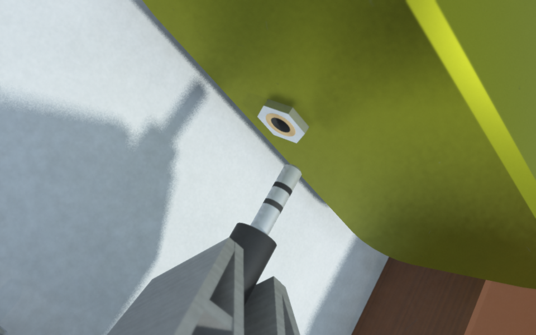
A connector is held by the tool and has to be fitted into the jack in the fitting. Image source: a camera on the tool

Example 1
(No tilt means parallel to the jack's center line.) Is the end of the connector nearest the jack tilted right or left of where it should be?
left
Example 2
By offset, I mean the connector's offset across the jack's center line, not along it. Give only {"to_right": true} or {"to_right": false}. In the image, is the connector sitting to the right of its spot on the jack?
{"to_right": true}
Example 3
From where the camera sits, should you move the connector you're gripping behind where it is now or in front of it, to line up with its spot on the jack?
In front
